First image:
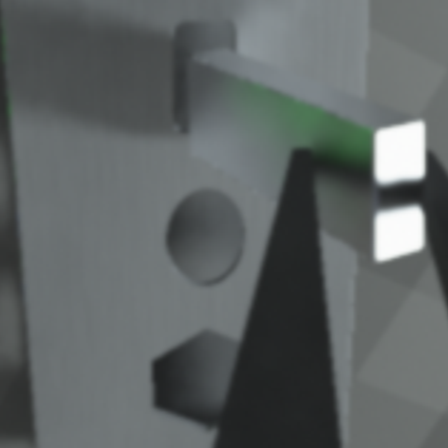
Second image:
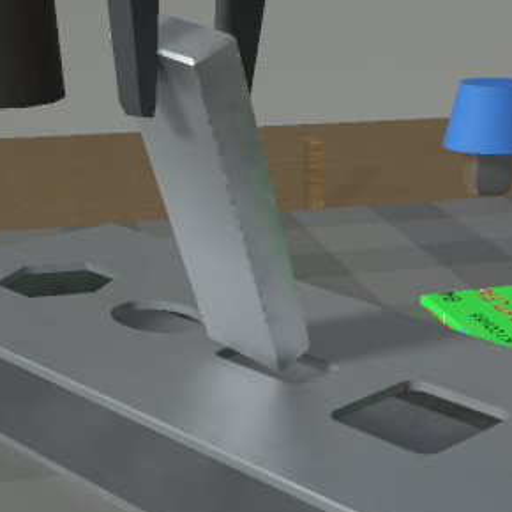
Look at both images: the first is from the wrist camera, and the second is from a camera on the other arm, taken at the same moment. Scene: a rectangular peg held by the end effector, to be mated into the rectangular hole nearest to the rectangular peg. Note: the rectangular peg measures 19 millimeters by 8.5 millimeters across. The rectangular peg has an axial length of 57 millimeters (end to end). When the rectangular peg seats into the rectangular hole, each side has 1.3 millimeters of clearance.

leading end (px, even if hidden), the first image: (208, 100)
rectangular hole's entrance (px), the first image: (204, 77)
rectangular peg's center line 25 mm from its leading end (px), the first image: (277, 133)
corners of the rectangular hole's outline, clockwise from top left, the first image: (173, 22), (234, 20), (234, 129), (175, 132)
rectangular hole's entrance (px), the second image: (276, 360)
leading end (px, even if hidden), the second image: (259, 342)
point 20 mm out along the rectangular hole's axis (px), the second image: (272, 249)
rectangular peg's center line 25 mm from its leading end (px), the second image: (225, 225)
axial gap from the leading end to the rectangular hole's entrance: 2.4 mm
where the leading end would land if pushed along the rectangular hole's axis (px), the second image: (260, 355)
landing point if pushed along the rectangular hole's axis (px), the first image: (206, 96)
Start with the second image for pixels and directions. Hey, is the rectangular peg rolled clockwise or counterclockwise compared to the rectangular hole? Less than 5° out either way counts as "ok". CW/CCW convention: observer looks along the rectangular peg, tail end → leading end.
ok
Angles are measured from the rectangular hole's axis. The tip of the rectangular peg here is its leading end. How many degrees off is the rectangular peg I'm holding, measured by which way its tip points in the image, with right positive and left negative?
11°
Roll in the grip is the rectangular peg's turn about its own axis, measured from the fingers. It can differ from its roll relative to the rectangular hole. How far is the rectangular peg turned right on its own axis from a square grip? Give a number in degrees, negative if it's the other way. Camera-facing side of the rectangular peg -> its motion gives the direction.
3
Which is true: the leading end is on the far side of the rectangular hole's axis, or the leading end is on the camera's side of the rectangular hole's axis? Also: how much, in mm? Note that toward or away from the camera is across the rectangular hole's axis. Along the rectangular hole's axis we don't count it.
2.5 mm to the far side
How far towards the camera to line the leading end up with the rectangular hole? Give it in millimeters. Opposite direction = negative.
2.5
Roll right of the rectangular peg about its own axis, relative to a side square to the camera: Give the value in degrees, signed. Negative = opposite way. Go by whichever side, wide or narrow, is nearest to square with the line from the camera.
35
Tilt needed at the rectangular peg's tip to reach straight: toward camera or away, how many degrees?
Toward, 19°
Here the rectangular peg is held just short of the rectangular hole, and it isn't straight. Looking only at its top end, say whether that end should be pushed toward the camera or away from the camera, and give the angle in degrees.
Away from the camera, 19°
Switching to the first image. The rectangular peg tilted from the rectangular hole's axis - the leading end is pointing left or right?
left
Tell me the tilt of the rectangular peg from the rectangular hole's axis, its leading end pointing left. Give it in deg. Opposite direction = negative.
22
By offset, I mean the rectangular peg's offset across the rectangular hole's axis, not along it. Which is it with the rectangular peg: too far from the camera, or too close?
Too far from the camera, 3.7 mm.
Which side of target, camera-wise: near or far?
Far.
